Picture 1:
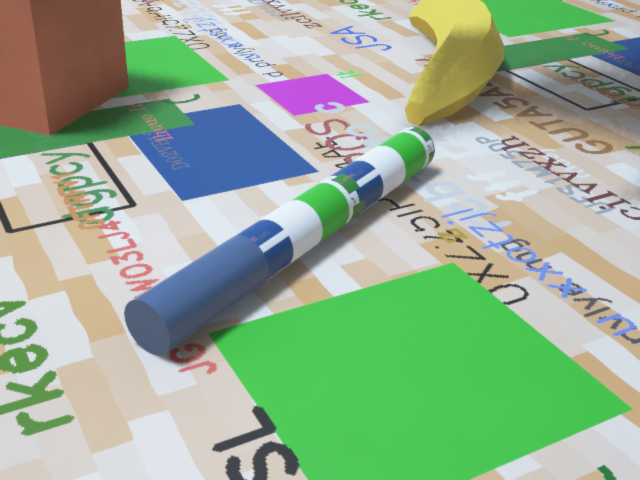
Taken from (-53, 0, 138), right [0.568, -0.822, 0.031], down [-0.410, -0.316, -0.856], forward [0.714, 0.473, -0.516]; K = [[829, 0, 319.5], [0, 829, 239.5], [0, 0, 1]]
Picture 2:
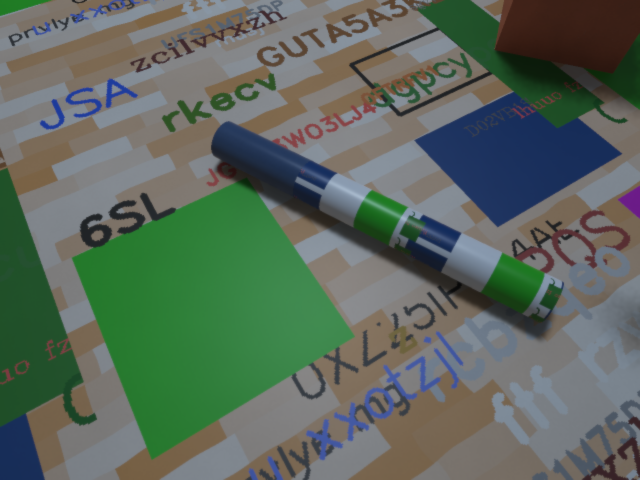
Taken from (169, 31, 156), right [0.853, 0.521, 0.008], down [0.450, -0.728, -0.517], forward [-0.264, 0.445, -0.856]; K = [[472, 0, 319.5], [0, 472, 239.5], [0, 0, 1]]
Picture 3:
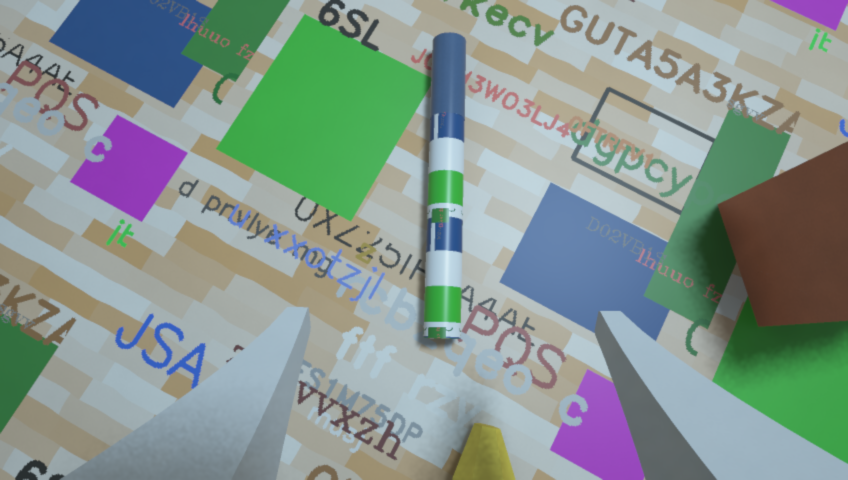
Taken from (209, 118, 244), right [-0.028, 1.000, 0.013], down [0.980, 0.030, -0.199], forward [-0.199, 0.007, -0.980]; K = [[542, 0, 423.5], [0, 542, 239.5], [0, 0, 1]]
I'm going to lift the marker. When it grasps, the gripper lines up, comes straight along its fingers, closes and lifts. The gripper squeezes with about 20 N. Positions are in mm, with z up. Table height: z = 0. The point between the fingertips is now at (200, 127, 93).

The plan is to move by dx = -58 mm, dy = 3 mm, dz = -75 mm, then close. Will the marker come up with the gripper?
No
